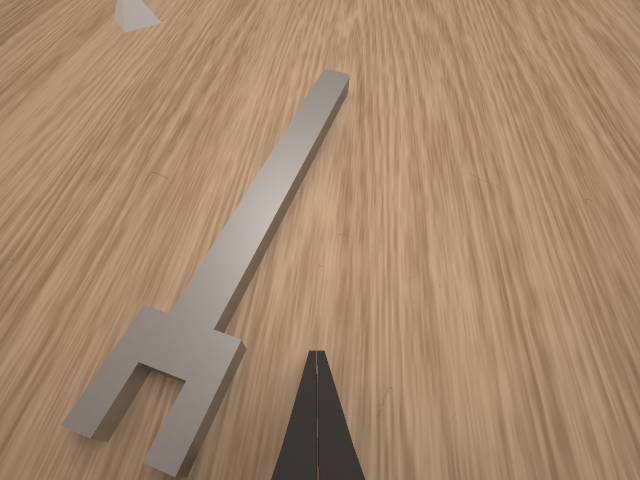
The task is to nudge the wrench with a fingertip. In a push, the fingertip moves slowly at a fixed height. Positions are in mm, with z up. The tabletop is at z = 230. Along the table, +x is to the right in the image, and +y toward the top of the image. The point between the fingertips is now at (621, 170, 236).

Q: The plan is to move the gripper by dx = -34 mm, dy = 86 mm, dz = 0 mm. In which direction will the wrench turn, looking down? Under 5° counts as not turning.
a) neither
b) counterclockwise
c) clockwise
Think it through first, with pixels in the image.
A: The push goes from (316, 363) to (248, 181).
In the image, it goes mostly up.
The center of mass is at (260, 214).
The push's line passes through the center of mass.
Pushing up, through the center of mass, slides it with almost no turn.
Answer: a
